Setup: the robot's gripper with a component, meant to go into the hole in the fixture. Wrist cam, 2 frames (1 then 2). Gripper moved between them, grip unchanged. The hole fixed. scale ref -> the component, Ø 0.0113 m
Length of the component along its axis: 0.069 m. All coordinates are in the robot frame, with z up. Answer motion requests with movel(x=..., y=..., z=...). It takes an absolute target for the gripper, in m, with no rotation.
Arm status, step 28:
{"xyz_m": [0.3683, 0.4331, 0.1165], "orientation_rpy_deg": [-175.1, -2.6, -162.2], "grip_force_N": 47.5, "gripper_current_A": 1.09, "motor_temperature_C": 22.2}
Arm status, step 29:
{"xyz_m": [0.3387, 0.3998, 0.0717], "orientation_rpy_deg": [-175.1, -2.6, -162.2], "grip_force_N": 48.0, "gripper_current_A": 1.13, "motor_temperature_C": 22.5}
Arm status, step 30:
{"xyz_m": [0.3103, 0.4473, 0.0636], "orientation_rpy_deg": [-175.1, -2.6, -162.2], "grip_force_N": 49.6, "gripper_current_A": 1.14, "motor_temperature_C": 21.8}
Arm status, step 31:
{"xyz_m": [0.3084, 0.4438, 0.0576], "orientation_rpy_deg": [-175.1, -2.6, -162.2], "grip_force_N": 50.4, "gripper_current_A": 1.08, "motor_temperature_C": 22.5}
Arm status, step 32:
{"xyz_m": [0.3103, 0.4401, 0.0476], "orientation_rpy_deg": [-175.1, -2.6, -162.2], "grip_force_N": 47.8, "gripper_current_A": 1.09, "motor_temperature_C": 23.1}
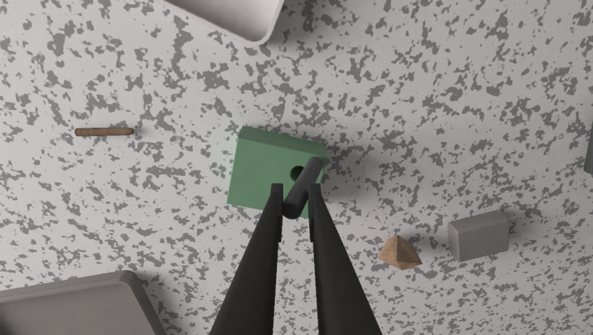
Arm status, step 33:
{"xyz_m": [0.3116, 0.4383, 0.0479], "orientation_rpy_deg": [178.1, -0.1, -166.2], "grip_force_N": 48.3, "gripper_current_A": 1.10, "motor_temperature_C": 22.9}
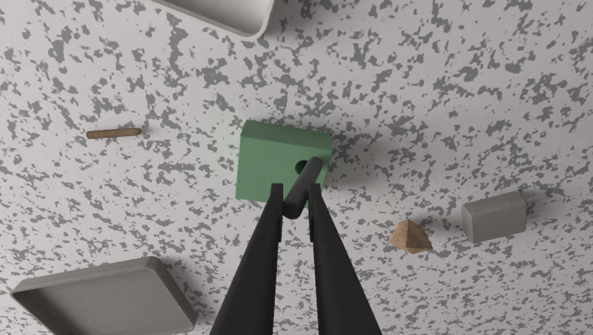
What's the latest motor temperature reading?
22.9 C
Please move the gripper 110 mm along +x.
movel(x=0.4216, y=0.4383, z=0.0479)
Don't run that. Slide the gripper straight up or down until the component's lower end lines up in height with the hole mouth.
movel(x=0.3116, y=0.4383, z=0.0452)
